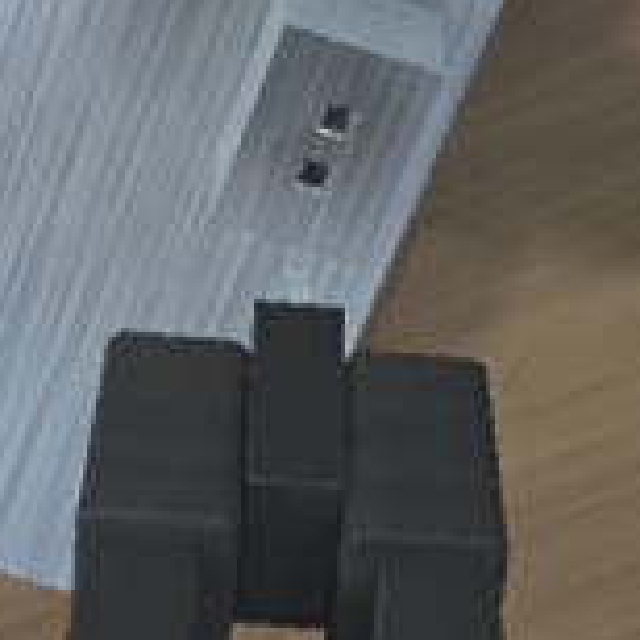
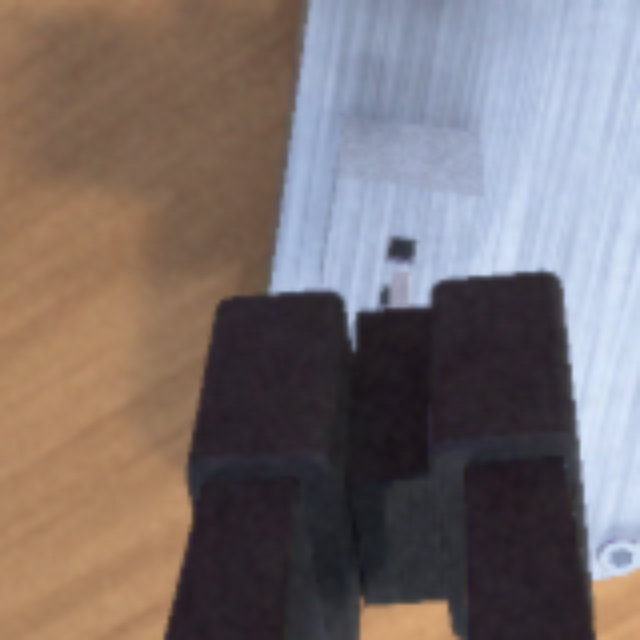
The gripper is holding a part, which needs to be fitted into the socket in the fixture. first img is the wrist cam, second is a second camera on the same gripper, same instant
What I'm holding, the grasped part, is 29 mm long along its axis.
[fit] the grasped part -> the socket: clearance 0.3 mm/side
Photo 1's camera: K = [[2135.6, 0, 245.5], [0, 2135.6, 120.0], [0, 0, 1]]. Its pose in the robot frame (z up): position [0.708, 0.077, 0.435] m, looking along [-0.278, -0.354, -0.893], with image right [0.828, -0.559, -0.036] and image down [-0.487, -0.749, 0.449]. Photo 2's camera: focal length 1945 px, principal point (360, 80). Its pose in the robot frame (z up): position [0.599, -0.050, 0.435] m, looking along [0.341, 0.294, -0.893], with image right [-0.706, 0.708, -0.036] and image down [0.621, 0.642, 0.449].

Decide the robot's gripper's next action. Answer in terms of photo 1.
Twist the part 15 degrees clockwise, as seen from its rear end. Move the part 2.1 mm right and 5.6 mm closer to the camera. Then slide it straight in.
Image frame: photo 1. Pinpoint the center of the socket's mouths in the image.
(325, 149)
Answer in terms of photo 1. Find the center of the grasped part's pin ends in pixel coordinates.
(294, 306)
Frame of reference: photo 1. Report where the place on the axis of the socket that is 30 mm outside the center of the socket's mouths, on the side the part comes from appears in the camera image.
(324, 363)
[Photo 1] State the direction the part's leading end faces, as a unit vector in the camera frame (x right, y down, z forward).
[0.04, -0.45, 0.89]
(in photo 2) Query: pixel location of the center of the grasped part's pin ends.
(405, 307)
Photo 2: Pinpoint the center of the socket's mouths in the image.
(396, 274)
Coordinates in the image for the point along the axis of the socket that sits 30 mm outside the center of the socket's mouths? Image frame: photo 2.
(388, 491)
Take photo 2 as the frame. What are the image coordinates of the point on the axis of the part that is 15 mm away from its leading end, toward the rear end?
(402, 420)
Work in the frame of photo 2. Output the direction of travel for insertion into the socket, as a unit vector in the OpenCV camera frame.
[0.04, -0.45, 0.89]
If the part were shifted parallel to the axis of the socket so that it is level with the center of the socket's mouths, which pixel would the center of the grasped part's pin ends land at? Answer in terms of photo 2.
(407, 217)
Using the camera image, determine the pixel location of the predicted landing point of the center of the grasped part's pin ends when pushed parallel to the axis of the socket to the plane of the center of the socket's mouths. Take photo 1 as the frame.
(297, 211)
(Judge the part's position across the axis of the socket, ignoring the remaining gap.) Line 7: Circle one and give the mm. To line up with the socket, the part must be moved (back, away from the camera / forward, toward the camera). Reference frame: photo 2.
Back, away from the camera, 5.9 mm
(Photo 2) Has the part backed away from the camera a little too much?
No
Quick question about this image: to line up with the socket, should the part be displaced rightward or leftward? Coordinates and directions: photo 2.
It should be displaced leftward.
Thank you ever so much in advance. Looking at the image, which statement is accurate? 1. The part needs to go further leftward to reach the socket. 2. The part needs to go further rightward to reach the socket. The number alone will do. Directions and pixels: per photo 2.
1
